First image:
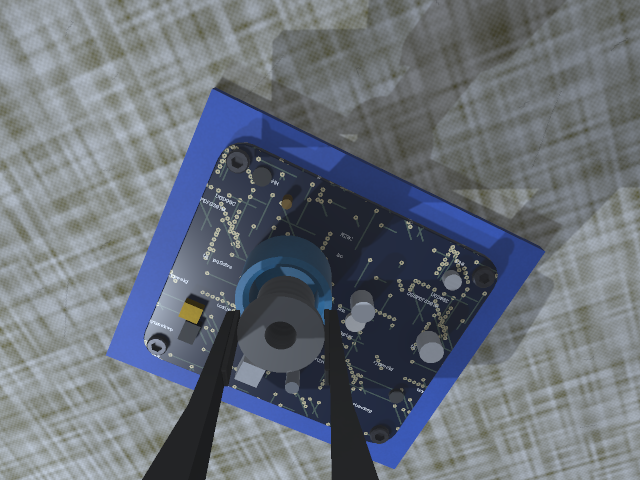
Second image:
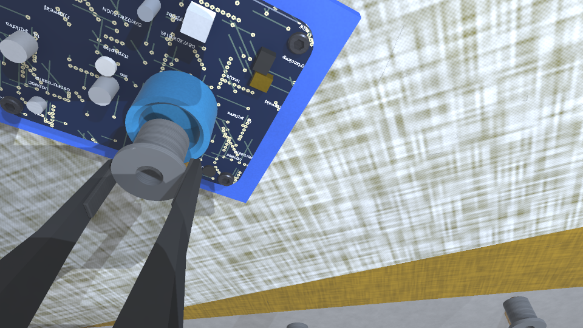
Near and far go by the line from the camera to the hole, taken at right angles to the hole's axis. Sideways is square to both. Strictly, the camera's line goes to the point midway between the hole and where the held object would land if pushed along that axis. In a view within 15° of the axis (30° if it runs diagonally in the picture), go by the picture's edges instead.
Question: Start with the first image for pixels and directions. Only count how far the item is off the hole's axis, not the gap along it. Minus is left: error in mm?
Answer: 1 mm
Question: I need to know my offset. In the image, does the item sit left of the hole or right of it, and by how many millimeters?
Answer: Right of it, 1 mm
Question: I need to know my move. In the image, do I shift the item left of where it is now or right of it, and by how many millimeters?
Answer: Left of it, 1 mm
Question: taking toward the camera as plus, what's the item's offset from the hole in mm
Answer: +1 mm
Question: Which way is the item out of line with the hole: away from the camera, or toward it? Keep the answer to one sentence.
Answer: It is out of line toward the camera.
